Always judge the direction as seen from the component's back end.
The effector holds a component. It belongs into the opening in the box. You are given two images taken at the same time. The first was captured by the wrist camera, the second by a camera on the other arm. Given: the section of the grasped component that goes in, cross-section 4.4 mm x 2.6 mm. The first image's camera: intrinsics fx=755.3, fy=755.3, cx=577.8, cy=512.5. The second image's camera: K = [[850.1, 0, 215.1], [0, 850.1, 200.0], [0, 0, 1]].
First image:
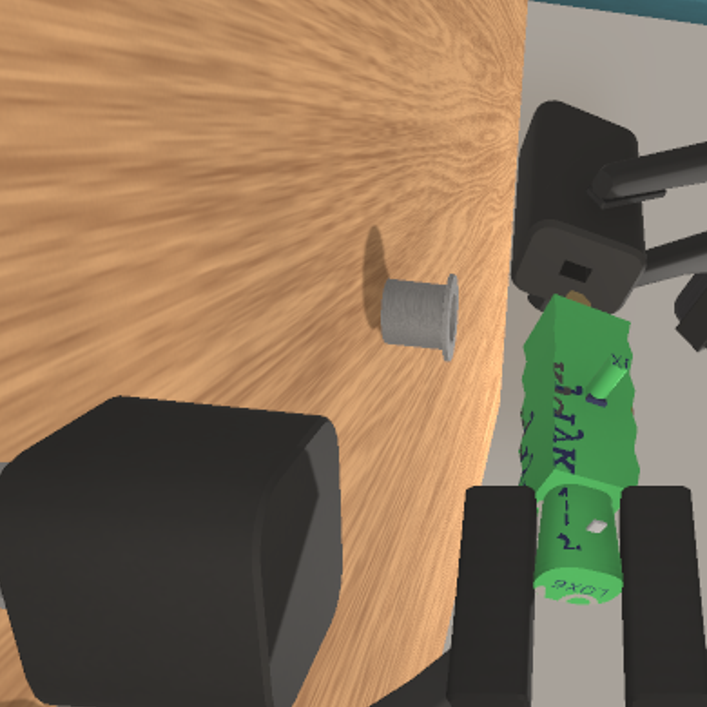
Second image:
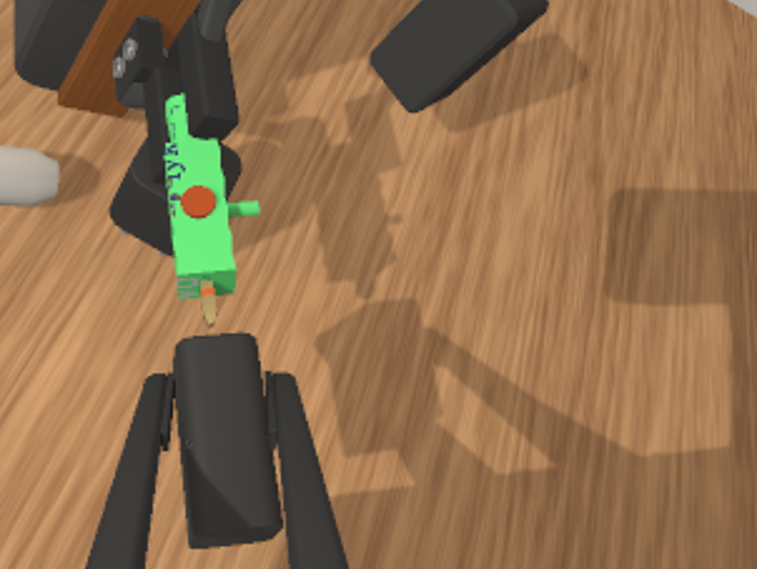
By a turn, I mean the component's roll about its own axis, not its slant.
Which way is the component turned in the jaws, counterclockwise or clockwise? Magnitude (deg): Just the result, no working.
Clockwise, 26.2°
